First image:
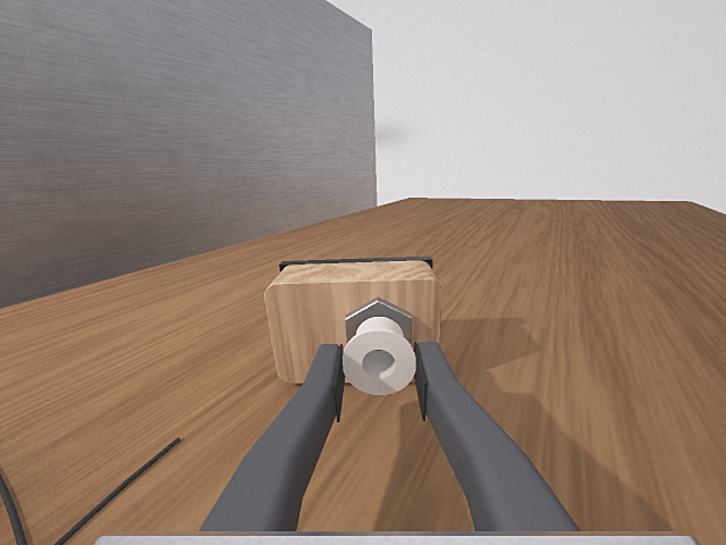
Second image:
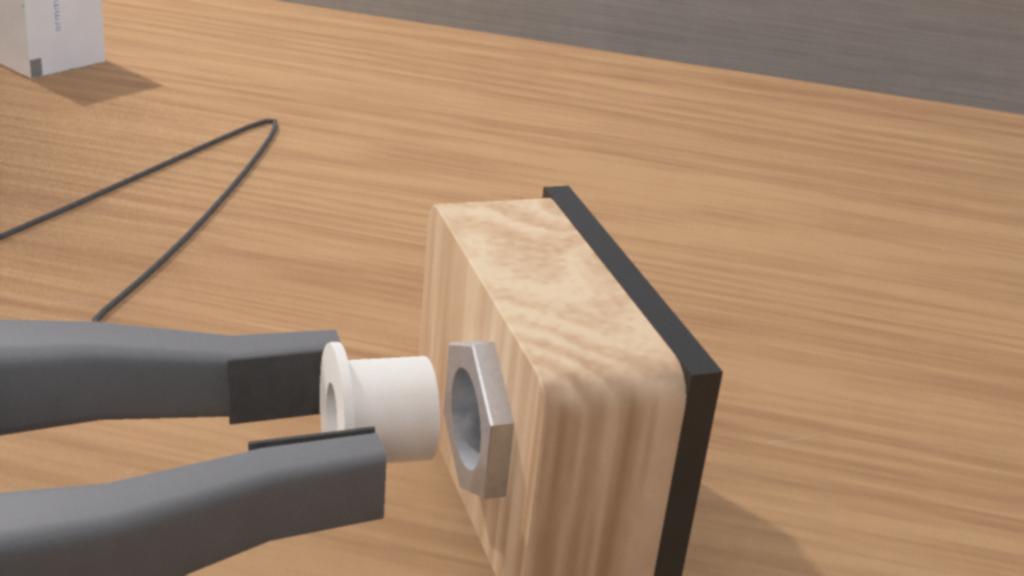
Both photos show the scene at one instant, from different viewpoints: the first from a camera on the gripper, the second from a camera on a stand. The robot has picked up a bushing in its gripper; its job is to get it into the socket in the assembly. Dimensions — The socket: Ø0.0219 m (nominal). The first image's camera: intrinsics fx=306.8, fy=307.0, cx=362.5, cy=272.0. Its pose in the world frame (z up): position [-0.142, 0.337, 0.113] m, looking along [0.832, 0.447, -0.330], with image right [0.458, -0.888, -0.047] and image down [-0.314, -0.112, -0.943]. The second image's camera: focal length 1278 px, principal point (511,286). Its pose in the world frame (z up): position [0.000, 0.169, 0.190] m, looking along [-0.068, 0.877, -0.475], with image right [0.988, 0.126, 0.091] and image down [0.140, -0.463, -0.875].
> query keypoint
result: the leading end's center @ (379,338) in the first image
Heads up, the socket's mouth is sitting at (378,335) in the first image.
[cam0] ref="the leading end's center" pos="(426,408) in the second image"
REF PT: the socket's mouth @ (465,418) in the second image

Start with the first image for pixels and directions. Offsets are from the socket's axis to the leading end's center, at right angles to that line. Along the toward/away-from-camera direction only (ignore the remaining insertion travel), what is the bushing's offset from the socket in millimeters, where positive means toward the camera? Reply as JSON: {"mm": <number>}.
{"mm": 4}
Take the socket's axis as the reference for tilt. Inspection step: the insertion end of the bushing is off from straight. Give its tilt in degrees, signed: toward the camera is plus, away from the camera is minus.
-2°
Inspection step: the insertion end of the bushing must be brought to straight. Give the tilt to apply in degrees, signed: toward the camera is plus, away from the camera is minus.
2°
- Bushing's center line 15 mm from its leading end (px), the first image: (379,357)
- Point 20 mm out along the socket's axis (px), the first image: (379,360)
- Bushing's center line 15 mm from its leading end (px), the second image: (355,412)
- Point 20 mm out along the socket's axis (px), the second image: (373,428)
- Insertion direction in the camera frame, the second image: [0.95, -0.07, 0.31]
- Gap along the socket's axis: 9 mm
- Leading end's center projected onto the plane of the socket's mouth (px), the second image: (467,404)
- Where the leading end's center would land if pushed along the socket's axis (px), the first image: (379,328)
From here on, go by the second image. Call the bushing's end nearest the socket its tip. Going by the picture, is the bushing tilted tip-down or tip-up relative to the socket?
tip-down
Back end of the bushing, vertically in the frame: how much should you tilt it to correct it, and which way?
2°, down
